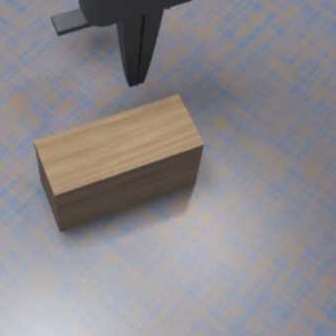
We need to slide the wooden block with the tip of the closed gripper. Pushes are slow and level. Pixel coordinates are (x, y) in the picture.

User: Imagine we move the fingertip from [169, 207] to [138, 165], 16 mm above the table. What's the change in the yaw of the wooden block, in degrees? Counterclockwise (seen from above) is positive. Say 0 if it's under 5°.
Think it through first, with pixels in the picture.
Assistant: In the picture, it goes mostly up.
The center of mass is at [118, 163]. Projected to the push's height, it's at [118, 174].
The push's line passes right of the center of mass.
Pushing up, right of the center of mass, turns it counterclockwise.
Answer: 17
